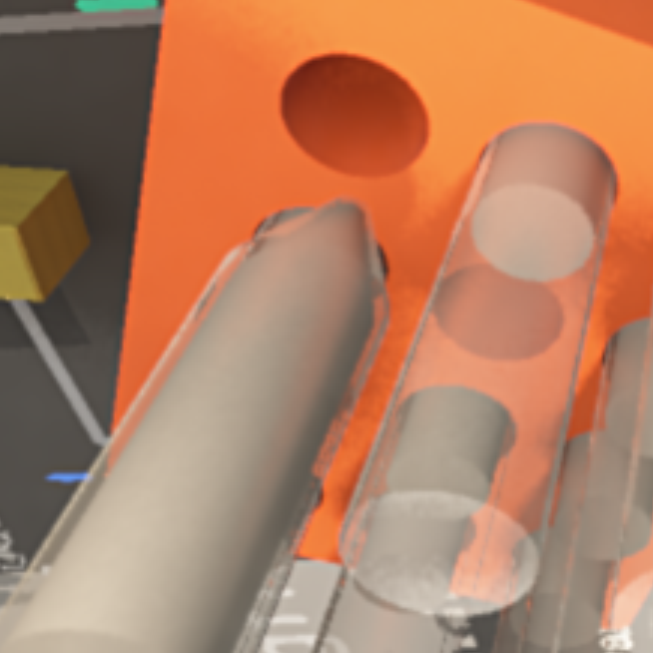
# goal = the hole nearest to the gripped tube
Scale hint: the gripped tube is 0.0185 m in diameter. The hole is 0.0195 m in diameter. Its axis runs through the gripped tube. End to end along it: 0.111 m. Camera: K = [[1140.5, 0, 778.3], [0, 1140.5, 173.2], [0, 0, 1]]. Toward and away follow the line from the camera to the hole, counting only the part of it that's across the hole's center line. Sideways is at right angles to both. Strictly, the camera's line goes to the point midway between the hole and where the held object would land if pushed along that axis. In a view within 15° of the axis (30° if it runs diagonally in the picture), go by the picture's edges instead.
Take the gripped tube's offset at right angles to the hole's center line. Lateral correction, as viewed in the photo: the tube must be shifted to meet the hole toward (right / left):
Left

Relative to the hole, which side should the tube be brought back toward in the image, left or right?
Left

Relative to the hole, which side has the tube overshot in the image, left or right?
Right
